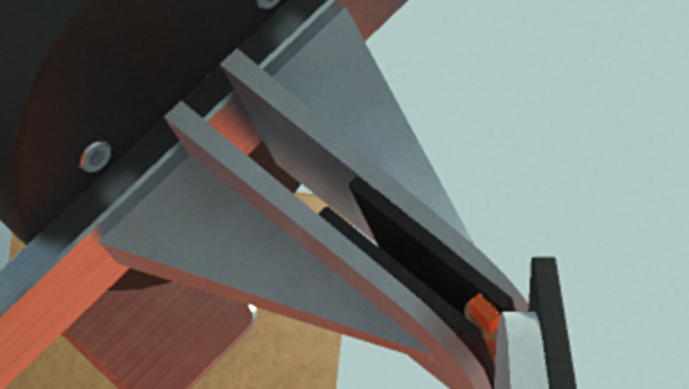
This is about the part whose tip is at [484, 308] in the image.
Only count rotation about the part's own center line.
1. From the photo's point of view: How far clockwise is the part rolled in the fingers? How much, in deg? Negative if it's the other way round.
6
